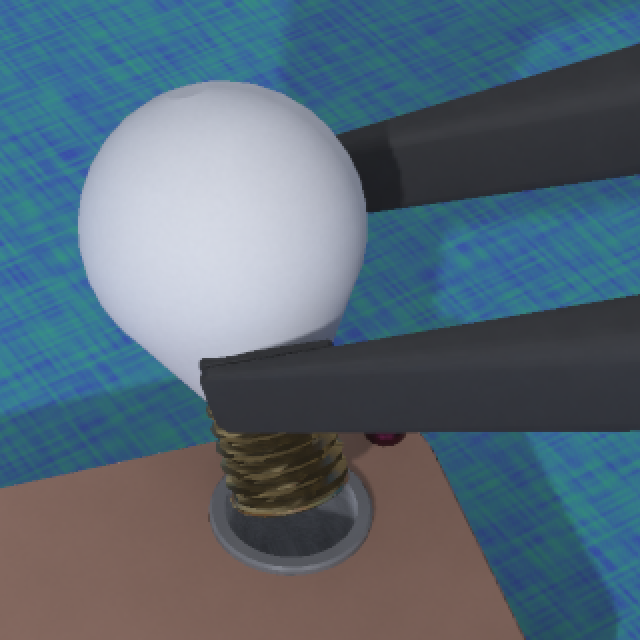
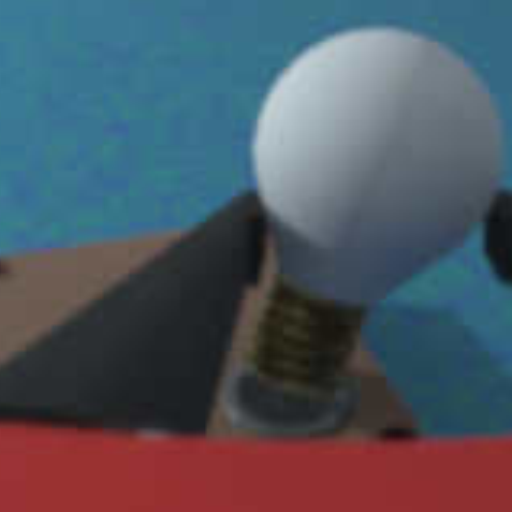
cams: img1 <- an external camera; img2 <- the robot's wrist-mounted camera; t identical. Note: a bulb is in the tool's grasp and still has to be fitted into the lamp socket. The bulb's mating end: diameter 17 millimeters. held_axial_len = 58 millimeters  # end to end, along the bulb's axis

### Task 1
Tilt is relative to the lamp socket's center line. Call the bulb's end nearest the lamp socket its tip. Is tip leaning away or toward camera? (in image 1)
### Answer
toward
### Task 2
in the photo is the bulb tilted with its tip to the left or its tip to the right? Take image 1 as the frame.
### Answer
right
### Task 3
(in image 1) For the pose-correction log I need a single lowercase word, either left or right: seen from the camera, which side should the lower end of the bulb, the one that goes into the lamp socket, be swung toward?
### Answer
left
